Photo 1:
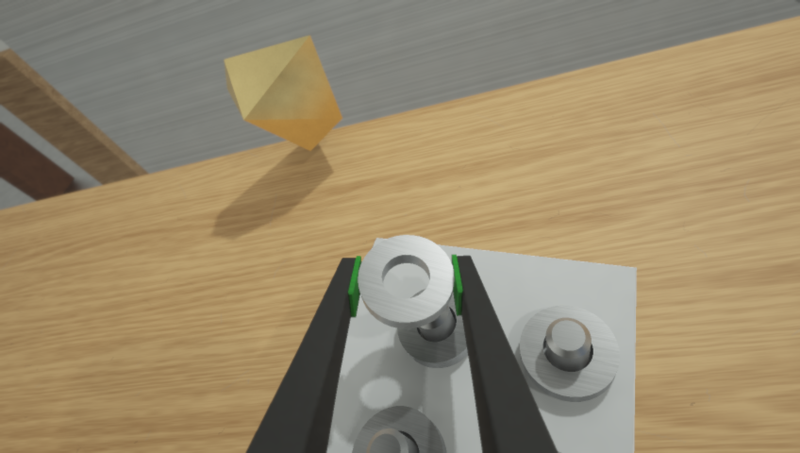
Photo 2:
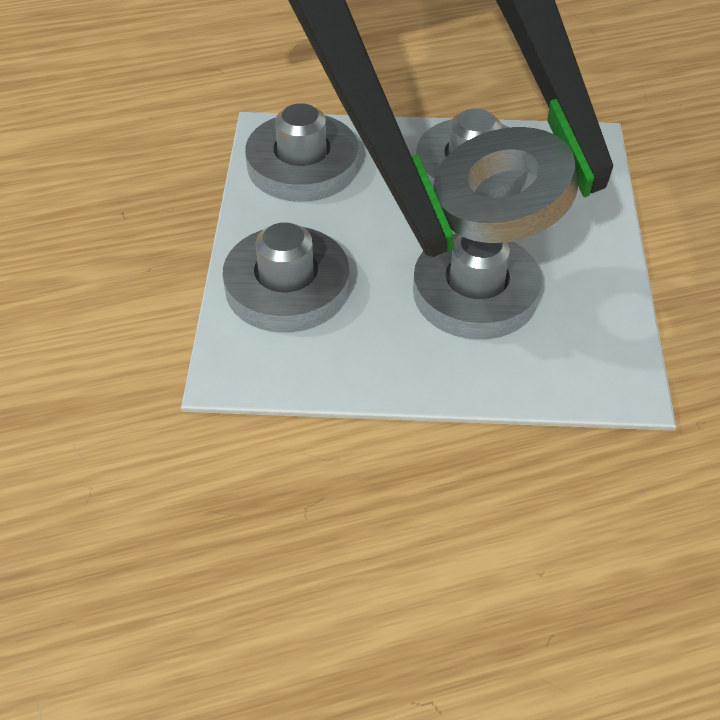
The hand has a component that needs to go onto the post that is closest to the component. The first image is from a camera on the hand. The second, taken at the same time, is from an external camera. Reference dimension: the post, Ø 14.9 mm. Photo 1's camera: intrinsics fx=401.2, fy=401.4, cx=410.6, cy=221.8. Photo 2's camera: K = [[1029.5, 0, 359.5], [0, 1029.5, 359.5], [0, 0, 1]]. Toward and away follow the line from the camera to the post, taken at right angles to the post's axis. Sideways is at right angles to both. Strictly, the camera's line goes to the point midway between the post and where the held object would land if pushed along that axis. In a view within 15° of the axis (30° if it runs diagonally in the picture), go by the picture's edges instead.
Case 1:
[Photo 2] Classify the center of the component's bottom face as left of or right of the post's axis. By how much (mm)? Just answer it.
right, 5 mm
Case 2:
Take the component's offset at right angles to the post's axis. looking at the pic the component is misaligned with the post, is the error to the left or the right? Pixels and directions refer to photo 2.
to the right
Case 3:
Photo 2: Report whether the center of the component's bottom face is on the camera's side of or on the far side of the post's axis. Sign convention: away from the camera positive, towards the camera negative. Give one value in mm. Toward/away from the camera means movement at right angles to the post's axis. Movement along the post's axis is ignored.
0
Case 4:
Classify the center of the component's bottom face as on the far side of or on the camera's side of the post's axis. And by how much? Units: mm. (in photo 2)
0 mm
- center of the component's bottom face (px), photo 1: (406, 284)
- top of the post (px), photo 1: (429, 309)
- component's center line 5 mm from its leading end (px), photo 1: (406, 278)
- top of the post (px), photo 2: (481, 243)
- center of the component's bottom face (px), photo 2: (507, 194)
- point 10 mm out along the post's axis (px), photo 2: (485, 214)
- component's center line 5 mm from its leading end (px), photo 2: (504, 178)
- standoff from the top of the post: 18 mm
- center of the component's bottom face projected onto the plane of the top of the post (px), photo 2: (499, 246)
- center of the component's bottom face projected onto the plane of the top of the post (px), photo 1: (419, 305)
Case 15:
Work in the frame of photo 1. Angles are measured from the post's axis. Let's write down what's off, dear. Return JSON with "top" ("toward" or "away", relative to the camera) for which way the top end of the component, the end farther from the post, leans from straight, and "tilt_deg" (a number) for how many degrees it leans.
{"top": "toward", "tilt_deg": 11}
